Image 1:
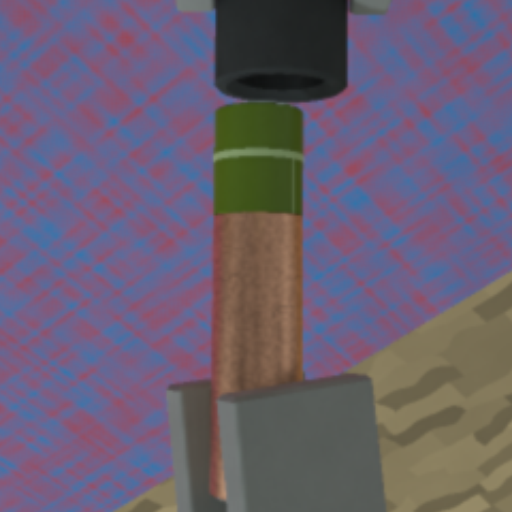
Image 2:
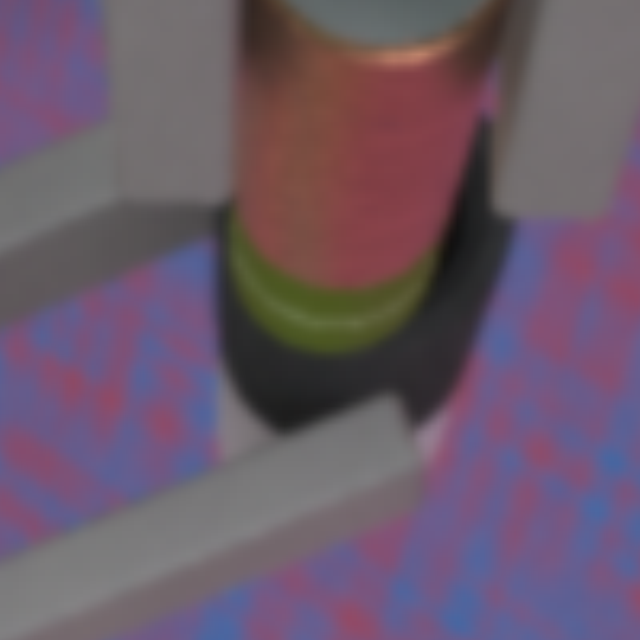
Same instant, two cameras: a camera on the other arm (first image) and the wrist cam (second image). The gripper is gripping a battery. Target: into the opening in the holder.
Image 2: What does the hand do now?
Move the battery 1.4 mm to the right and 3.9 mm further from the camera. Then push it straight in.
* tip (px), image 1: [258, 109]
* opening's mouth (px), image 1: [280, 88]
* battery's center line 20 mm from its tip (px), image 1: [257, 280]
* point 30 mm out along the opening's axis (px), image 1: [277, 337]
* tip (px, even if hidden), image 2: [330, 254]
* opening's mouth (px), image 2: [365, 203]
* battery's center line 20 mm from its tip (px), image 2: [351, 130]
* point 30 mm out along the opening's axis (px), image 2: [400, 4]
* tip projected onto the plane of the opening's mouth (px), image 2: [328, 271]
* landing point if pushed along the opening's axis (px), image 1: [259, 81]
